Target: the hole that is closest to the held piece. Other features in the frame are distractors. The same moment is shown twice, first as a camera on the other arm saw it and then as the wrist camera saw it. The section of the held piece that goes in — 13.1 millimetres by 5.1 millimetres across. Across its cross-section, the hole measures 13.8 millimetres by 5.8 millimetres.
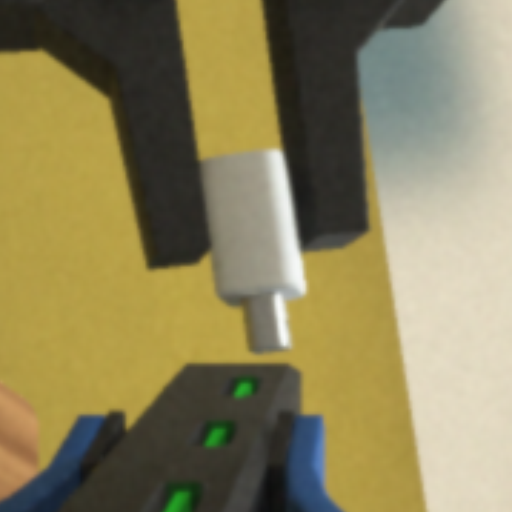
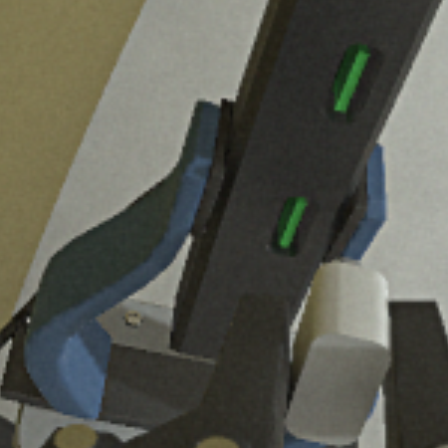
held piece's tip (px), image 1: (270,350)
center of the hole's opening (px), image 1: (214,432)
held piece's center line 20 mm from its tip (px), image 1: (249,201)
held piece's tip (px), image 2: (338,291)
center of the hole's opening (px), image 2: (292,227)
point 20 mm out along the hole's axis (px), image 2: (294,320)
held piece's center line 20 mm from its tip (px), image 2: (336,371)
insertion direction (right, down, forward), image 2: [-0.08, -0.57, 0.82]
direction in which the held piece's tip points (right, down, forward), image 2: [-0.01, -0.35, 0.94]
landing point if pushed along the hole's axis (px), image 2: (335,242)
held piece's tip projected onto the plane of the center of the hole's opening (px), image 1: (272,434)
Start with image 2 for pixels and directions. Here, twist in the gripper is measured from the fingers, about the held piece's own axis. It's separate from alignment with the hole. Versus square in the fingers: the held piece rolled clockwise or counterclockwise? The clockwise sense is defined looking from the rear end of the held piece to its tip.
clockwise
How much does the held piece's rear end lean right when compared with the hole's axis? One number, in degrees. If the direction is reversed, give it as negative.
-4
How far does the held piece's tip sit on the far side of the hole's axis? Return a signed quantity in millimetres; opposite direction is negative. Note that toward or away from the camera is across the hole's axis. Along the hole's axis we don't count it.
3.7
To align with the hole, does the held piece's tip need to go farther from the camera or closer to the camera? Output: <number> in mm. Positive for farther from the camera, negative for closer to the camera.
-3.7
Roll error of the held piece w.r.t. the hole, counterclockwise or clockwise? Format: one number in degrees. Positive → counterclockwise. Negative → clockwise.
3
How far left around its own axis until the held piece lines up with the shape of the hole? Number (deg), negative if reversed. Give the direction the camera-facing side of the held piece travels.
-3
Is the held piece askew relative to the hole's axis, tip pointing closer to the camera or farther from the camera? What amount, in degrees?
farther, 15°
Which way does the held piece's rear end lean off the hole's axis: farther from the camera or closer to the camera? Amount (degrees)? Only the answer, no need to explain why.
closer, 15°
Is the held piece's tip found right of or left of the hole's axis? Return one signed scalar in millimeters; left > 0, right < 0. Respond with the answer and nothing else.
-7.0
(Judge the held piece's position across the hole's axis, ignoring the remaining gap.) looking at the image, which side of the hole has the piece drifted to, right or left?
right
